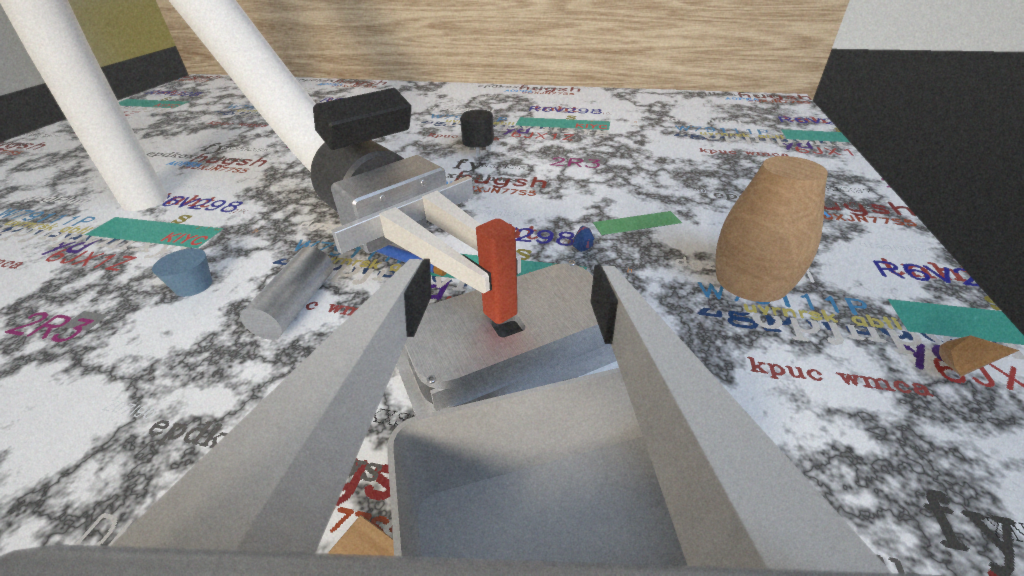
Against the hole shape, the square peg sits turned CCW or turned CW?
CCW
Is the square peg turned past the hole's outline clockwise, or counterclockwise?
counterclockwise
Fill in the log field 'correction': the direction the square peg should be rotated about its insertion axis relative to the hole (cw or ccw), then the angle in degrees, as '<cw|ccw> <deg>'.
cw 13
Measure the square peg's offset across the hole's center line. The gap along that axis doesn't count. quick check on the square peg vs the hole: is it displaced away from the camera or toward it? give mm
away from the camera, 10 mm
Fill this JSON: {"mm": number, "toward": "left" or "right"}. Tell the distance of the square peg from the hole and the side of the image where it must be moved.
{"mm": 4, "toward": "right"}
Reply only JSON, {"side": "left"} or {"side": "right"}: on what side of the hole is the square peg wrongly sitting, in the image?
{"side": "left"}
